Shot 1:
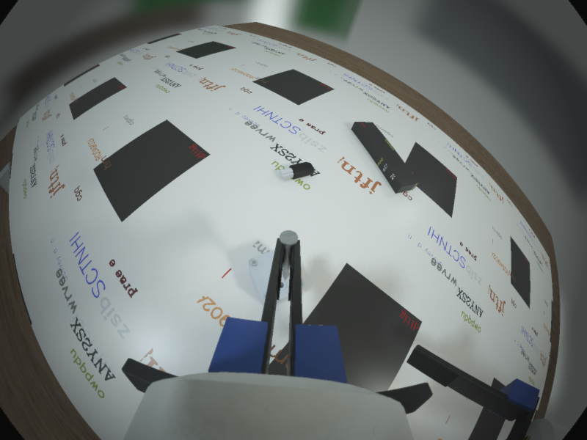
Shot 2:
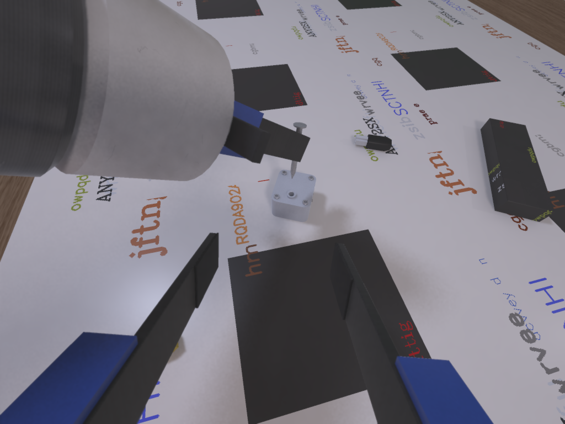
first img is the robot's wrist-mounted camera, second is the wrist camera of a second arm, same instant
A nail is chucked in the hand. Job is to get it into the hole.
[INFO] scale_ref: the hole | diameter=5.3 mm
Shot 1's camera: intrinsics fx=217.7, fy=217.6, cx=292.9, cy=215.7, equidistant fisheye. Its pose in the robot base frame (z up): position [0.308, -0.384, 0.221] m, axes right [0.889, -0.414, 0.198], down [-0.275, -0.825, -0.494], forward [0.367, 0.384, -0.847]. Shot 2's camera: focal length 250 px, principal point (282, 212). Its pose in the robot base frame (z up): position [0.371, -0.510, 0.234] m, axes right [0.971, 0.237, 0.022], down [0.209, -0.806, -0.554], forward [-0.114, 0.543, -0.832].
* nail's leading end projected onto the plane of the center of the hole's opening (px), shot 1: (280, 286)
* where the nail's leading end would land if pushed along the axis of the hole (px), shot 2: (290, 194)
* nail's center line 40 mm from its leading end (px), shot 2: (298, 135)
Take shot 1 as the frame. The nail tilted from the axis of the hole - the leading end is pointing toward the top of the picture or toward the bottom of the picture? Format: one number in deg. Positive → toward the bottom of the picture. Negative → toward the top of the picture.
16
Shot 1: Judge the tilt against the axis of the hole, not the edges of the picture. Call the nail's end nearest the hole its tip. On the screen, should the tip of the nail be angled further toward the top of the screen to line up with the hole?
Yes
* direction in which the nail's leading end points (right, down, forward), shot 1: [-0.07, 0.73, 0.68]
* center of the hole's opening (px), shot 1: (280, 284)
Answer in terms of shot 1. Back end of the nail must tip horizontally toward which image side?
Right
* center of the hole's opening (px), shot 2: (291, 193)
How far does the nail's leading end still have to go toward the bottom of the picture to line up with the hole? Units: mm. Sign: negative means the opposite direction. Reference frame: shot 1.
-1.2
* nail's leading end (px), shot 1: (285, 280)
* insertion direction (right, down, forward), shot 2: [-0.02, 0.55, 0.83]
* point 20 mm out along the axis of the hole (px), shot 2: (292, 180)
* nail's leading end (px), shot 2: (292, 178)
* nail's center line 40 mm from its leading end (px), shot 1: (288, 246)
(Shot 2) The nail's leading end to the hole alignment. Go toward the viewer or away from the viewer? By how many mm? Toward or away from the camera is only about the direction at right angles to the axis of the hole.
away, 1.0 mm
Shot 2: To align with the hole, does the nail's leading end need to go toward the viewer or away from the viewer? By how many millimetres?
away, 1.0 mm
